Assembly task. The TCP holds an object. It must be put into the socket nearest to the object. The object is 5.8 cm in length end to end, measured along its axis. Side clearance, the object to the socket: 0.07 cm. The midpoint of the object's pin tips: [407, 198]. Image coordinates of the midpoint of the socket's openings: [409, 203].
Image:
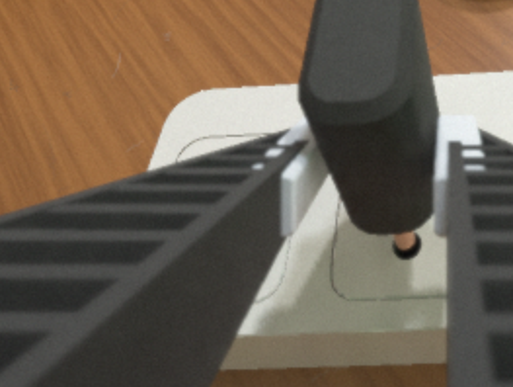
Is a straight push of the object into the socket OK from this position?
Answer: Yes. It's lined up and straight, so slide it straight in.
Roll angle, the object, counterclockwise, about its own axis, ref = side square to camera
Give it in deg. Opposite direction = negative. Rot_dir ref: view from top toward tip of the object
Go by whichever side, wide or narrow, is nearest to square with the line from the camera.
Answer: -18
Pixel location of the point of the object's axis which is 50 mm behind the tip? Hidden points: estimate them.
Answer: [367, 59]
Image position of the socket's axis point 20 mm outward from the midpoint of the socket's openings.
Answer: [395, 158]
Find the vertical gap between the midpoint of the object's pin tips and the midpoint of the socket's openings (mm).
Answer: 2.5 mm
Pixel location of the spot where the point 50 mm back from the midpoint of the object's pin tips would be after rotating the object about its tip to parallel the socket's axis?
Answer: [366, 61]
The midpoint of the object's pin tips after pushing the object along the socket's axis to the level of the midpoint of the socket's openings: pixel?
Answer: [409, 203]
